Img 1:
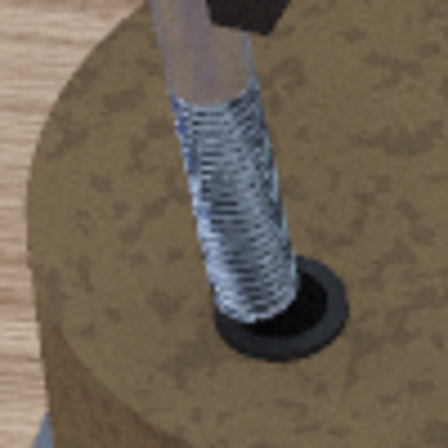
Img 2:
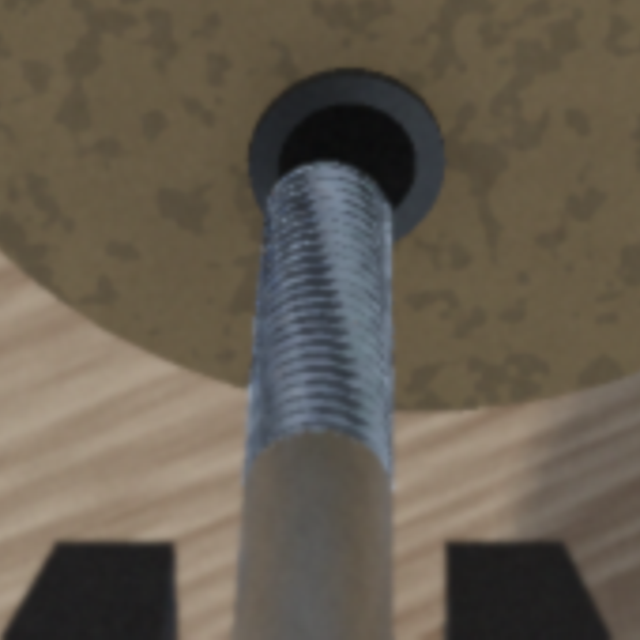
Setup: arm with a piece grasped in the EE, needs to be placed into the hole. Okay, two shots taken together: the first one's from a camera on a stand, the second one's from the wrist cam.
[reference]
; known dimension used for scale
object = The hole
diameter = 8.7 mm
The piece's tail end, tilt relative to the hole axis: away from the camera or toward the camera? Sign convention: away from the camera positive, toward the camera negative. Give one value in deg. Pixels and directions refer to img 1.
1
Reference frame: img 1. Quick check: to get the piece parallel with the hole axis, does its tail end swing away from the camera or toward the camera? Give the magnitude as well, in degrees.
toward, 1°
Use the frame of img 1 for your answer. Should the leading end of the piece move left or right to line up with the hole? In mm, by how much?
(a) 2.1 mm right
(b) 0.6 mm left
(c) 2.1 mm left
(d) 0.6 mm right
a
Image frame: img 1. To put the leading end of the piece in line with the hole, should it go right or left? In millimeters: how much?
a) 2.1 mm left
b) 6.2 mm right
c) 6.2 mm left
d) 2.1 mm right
d
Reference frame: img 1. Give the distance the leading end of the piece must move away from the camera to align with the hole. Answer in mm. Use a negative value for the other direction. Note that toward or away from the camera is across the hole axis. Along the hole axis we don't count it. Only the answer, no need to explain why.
0.9
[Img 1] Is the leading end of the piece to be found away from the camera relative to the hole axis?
no
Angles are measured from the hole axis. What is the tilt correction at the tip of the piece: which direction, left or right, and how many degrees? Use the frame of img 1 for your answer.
Left, 5°
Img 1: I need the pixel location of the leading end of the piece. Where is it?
[255, 291]
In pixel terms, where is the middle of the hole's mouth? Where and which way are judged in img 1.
[280, 303]
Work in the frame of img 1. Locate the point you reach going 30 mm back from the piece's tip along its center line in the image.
[207, 60]
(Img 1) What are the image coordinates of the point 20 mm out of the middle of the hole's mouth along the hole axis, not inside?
[268, 152]
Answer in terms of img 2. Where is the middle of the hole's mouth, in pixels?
[347, 166]
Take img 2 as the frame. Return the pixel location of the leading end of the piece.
[327, 216]
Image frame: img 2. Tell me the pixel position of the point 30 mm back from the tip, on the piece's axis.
[317, 512]
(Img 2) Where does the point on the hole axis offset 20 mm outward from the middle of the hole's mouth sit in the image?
[371, 333]
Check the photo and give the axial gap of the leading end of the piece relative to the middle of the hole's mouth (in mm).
2.9 mm
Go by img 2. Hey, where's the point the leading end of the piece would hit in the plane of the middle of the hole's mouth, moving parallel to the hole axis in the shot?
[324, 193]
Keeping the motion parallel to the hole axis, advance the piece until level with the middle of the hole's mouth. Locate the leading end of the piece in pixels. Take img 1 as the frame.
[257, 312]
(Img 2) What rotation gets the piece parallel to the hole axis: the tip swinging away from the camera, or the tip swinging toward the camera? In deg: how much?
away, 1°
